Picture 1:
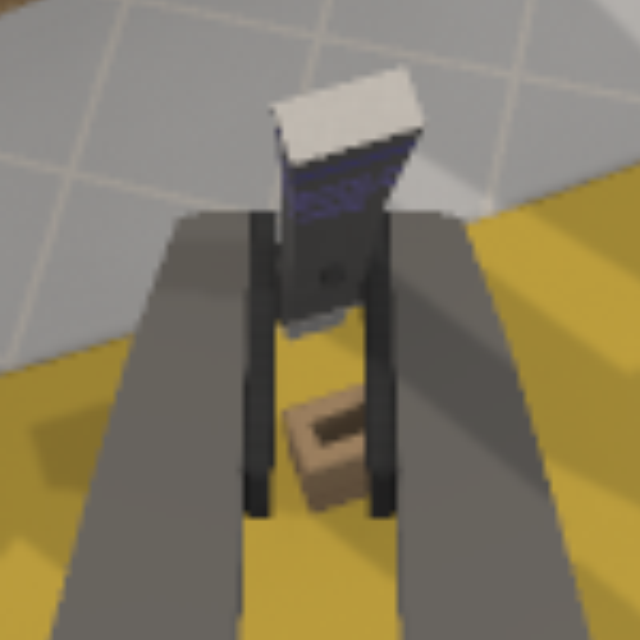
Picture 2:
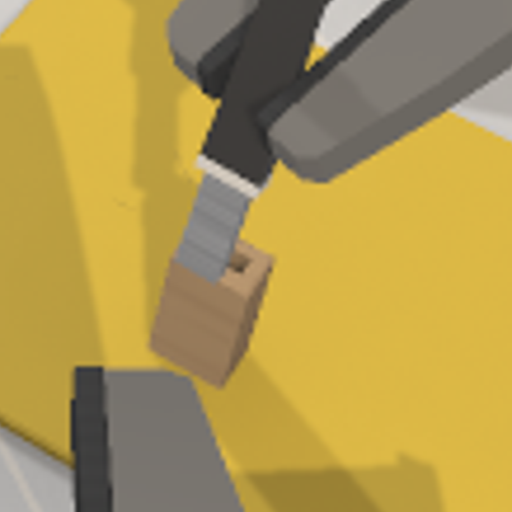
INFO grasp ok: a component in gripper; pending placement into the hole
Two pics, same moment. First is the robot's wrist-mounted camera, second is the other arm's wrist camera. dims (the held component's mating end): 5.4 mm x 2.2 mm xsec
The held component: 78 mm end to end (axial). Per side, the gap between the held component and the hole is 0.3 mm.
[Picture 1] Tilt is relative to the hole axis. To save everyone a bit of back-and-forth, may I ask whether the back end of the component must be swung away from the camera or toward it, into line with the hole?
Away
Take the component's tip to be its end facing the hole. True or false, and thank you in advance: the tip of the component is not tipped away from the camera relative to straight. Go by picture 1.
False
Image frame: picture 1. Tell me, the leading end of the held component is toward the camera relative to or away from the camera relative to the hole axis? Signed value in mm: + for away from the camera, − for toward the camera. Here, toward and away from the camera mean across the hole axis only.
8.5
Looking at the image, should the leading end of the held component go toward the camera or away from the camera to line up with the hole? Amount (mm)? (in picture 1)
8.5 mm toward
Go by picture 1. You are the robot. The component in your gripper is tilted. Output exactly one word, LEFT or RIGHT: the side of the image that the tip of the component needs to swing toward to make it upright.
RIGHT
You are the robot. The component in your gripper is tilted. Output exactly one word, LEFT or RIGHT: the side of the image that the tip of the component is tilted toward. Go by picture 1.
LEFT
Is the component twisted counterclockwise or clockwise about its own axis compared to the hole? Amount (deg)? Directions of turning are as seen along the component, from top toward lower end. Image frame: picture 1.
Hard to tell from this view: somewhere between 22° clockwise and 6° counterclockwise. A closer look or another angle would help.
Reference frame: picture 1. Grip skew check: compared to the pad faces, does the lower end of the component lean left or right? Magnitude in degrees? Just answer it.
2° left
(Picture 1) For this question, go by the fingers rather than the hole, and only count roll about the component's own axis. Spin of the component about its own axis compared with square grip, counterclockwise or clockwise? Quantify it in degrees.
Can't tell exactly from this view: somewhere between 4° clockwise and 25° counterclockwise. A closer look or another angle would help.
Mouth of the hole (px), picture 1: (343, 424)
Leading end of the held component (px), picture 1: (311, 322)
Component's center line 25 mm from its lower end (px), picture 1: (319, 278)
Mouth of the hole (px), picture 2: (224, 254)
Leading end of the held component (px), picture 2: (199, 268)
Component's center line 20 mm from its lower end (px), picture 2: (246, 135)
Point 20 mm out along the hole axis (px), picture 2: (255, 144)
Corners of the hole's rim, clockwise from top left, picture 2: (207, 234), (252, 259), (241, 274), (196, 250)
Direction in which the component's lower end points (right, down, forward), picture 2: [-0.19, 0.81, 0.56]
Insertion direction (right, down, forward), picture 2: [-0.09, 0.73, 0.68]
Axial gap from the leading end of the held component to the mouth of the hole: 7.0 mm
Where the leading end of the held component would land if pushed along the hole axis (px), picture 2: (189, 305)
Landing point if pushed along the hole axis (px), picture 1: (313, 344)
